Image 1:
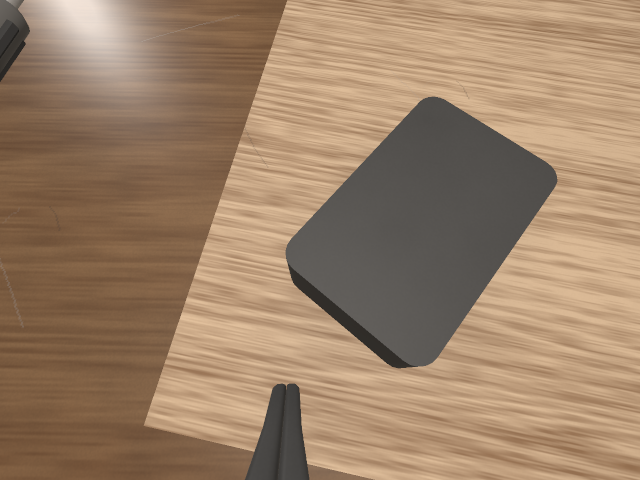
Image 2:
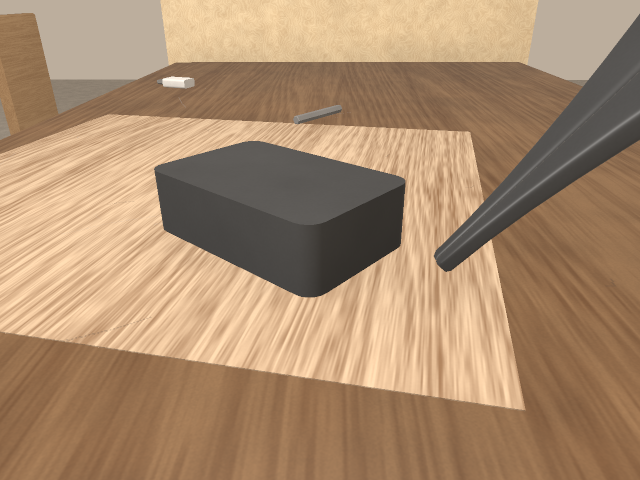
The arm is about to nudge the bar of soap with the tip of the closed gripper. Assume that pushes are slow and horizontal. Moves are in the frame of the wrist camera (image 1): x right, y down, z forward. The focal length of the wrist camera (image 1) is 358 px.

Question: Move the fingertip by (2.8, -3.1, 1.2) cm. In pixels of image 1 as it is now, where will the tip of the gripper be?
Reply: (367, 288)

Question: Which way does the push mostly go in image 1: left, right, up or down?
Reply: up

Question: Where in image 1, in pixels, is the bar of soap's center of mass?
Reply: (417, 227)

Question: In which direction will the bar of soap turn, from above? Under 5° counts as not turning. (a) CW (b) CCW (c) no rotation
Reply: c
